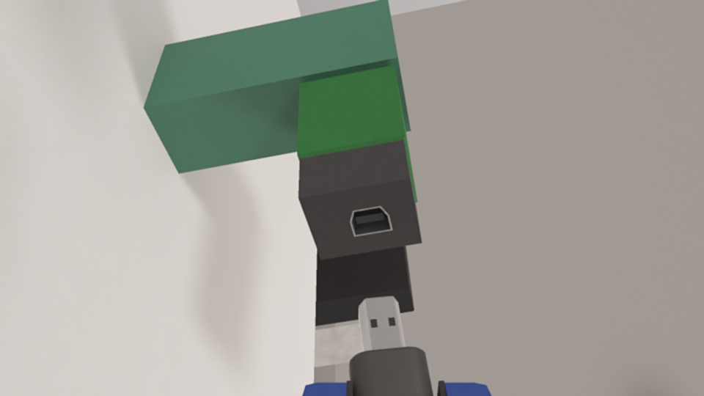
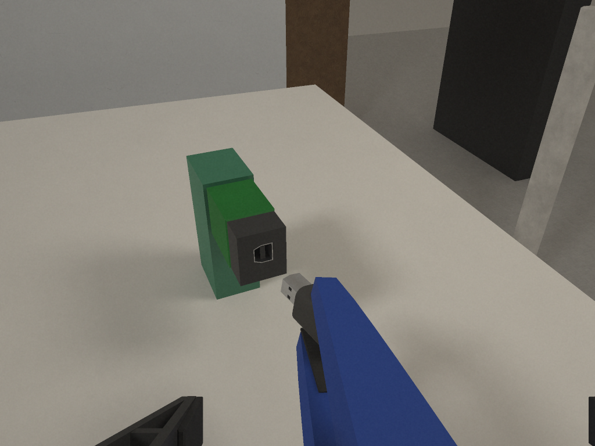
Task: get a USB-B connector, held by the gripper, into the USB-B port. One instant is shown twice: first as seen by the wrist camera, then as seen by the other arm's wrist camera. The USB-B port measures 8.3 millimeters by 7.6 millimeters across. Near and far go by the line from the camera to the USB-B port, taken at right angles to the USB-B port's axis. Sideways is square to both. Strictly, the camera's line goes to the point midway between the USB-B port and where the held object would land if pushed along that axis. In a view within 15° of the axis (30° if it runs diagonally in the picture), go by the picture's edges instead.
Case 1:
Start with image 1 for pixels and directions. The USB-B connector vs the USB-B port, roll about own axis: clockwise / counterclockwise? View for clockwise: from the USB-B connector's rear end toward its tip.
clockwise
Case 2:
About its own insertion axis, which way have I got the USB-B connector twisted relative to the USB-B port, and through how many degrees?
Clockwise, through 12 degrees.
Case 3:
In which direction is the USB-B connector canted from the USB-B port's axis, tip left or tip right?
left
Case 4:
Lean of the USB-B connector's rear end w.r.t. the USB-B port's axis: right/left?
right
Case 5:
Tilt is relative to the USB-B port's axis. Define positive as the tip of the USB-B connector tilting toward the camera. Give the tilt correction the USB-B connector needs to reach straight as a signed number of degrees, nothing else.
-9
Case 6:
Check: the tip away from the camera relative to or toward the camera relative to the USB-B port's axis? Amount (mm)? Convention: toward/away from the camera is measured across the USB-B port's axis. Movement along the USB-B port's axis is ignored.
2.6 mm away
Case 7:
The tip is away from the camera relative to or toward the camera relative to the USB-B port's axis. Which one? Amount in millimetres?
2.6 mm away
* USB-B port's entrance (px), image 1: (370, 221)
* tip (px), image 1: (378, 305)
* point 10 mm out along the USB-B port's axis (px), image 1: (372, 254)
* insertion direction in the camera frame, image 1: [-0.04, -0.69, 0.72]
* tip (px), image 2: (289, 283)
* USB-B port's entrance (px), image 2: (263, 253)
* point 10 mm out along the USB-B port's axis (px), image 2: (272, 267)
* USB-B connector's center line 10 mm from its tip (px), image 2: (304, 297)
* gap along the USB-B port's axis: 21.3 mm
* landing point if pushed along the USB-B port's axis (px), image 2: (269, 252)
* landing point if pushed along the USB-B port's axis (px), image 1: (371, 228)
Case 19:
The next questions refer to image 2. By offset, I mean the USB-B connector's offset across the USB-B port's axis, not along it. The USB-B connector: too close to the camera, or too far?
Too far
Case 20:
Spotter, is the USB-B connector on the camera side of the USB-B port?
No
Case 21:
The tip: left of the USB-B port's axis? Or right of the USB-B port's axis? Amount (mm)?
2.4 mm right
